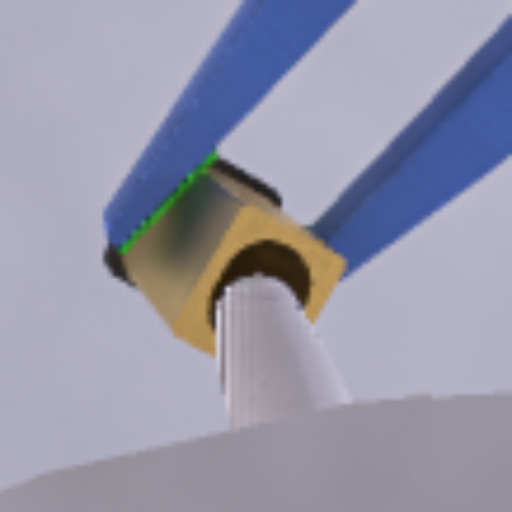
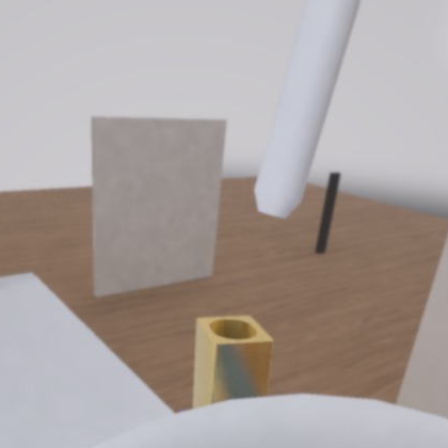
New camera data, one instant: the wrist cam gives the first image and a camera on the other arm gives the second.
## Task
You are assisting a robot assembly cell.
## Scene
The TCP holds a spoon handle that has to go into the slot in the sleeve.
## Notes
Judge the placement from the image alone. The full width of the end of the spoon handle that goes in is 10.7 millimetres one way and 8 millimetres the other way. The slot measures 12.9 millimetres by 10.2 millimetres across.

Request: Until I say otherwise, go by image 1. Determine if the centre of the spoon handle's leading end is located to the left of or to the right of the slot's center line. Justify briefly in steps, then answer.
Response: Leading end at [255, 325], slot at [259, 297]
Gap along the axis ≈ 25.9 mm
Pushed straight in, it lands at [202, 269]
Its miss has a component of 57.6 px to the left
Scale that way ≈ 9.01 px/mm
Offset = 57.6 / 9.01 = 6.4 mm
Answer: left

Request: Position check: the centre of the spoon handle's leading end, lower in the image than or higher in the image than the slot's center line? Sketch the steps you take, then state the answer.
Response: Leading end at [255, 325], slot at [259, 297]
Gap along the axis ≈ 25.9 mm
Pushed straight in, it lands at [202, 269]
Its miss has a component of 29.5 px toward the top of the picture
Scale that way ≈ 9.05 px/mm
Offset = 29.5 / 9.05 = 3.3 mm
Answer: higher

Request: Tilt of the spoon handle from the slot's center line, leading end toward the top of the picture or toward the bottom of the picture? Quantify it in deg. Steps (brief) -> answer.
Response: Leading end at [255, 325]
30 mm back along its center line: [273, 373]
If it were straight, that would be at [335, 410]
The difference has a component of 37.8 px toward the top of the picture
At about 11.8 px/mm, that's 37.8 / 11.8 = 3.2 mm
Its back end leans asin(3.2 / 30) = 6° that way, so its leading end points toward the bottom of the picture
Answer: 6° down

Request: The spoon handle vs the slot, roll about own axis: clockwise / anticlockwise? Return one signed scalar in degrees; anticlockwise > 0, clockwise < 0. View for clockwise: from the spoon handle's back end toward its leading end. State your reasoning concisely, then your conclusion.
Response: Across its leading end, its midline runs from [230, 324] to [280, 327]
Matched to the slot, that would run from [234, 313] to [276, 338]
So it's rolled about 27° anticlockwise
Answer: +27

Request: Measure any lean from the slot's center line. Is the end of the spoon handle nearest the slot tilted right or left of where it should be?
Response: right

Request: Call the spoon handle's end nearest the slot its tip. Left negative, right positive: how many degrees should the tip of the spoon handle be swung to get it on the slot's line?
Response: -10°
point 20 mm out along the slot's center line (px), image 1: [304, 341]
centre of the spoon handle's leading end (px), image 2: [271, 214]
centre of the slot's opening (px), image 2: [232, 328]
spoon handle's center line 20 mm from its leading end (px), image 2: [299, 116]
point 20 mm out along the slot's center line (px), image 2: [238, 242]
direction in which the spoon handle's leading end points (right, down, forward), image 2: [-0.23, 0.93, 0.30]
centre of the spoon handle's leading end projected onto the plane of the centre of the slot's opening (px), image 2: [261, 326]

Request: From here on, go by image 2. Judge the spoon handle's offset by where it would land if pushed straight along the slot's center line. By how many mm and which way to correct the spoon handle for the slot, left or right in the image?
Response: 6.6 mm left

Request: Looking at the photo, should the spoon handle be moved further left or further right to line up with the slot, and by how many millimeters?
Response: Further left, 6.6 mm
